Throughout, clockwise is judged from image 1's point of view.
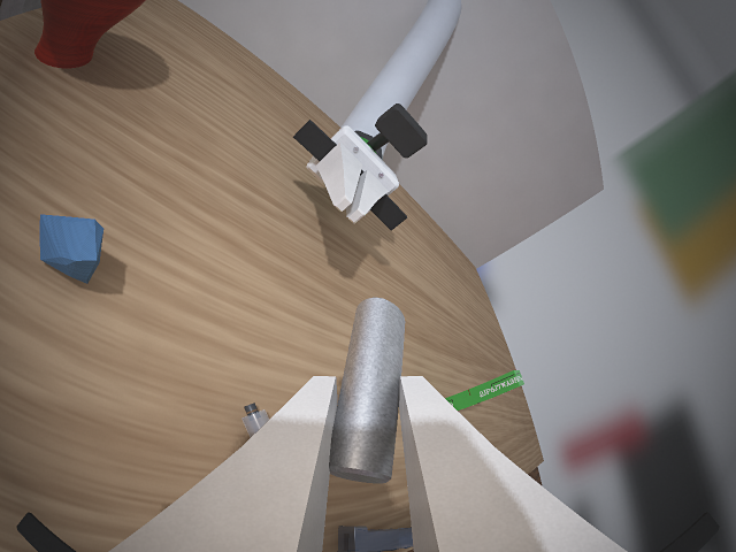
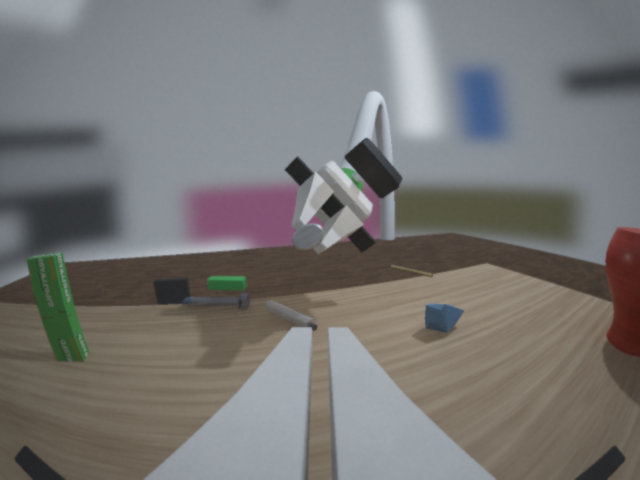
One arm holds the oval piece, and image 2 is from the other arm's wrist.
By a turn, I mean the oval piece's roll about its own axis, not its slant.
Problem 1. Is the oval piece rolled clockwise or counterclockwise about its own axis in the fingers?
counterclockwise

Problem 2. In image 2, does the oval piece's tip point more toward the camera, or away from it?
toward
